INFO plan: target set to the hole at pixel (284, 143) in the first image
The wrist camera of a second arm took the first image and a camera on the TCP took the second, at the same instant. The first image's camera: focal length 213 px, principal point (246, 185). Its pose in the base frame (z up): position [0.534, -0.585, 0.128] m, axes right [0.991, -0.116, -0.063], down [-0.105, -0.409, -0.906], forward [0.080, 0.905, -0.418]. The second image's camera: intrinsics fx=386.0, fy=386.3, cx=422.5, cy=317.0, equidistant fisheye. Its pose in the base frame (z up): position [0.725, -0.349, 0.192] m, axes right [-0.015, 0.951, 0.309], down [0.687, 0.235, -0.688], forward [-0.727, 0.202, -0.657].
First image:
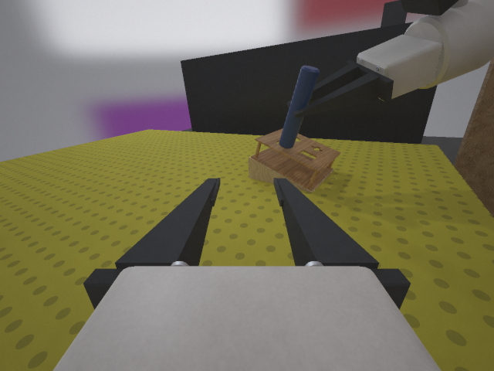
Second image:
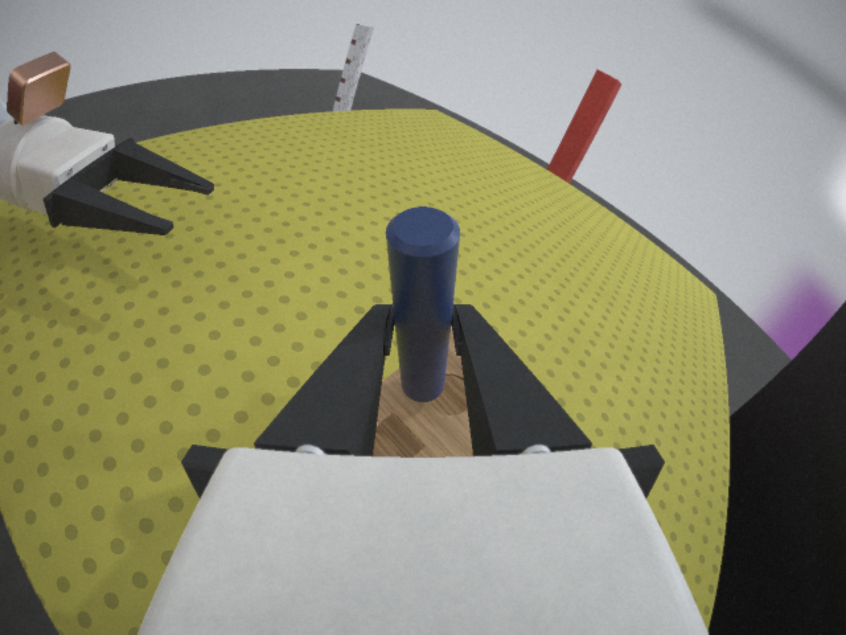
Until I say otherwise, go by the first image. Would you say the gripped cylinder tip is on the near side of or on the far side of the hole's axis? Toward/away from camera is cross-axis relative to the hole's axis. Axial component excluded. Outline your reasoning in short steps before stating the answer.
The first image: tip at (285, 145), hole at (284, 143)
The second image: tip at (422, 384), hole at (450, 394)
Let g be the gap along the axis, d the offset away from the first image's camera, and s the offset to the right in the first image
s ≈ 3.0 mm
In the first image it looks -1.3 mm out along the axis: 0.93 g + 0.38 d = -1.3
In the second image it looks -13.6 mm across the axis (right is positive): 1.0 d - 0.07 s = -13.6
Solving: g = 4.1 mm, d = -13.4 mm
Answer: near side
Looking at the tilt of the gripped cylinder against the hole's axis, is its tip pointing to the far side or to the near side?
far side
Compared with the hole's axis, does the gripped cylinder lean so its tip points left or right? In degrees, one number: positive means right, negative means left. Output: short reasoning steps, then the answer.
Tip at (285, 145)
50 mm back along its center line: (297, 109)
If it were straight, that would be at (298, 108)
The difference has a component of 0.3 px left
At about 0.82 px/mm, that's 0.3 / 0.82 = 0.4 mm
Its tail end leans asin(0.4 / 50) = 0° that way
Answer: 0
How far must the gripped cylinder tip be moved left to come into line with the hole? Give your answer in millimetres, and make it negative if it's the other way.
3.0
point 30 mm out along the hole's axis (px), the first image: (290, 123)
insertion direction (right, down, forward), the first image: [-0.20, 0.79, 0.58]
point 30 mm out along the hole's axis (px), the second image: (460, 367)
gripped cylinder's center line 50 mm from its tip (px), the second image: (422, 323)
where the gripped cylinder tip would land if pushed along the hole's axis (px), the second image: (422, 387)
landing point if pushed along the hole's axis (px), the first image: (284, 148)
